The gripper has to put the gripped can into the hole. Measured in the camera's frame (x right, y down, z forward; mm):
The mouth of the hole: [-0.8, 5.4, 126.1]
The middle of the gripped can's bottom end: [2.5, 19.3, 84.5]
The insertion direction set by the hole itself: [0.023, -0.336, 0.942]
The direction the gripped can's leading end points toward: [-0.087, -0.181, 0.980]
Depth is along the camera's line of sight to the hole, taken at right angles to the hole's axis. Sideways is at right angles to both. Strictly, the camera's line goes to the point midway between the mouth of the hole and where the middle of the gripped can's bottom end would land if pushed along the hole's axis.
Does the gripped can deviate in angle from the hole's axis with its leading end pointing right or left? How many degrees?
Left, 6°

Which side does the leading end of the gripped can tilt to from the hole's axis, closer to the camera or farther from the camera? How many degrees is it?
Farther, 9°

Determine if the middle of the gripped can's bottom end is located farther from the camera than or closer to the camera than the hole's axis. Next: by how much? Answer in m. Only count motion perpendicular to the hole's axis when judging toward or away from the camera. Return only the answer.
Closer, 0.0010 m

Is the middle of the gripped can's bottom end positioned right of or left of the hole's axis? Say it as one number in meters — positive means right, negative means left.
0.0042
